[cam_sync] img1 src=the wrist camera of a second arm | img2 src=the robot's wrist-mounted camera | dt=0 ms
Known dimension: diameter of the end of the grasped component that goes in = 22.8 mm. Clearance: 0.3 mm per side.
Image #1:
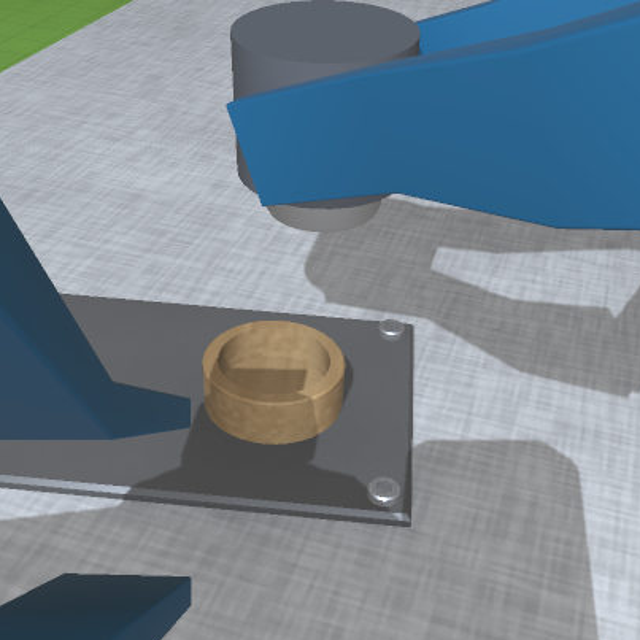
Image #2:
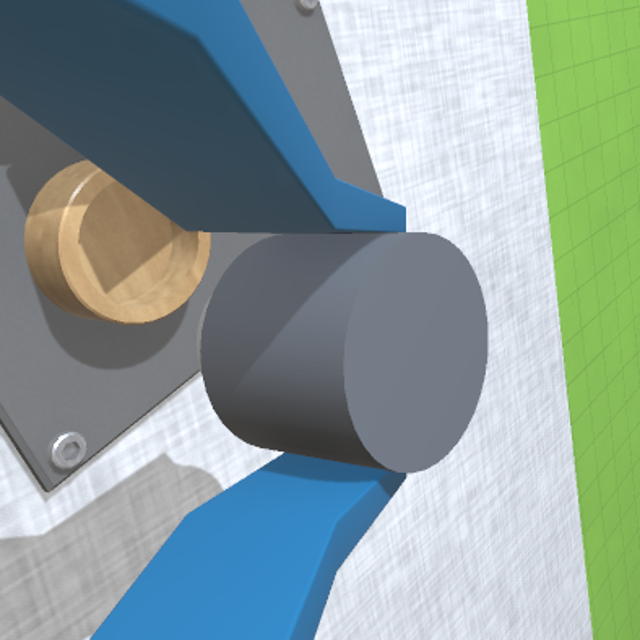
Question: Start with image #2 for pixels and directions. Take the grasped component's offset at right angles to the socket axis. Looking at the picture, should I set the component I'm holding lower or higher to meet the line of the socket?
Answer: higher

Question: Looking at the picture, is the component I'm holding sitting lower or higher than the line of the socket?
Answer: lower

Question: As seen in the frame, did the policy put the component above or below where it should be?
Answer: Below

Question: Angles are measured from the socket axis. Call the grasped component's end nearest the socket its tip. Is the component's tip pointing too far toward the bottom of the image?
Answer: Yes

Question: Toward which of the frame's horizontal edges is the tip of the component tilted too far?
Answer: Toward the bottom edge
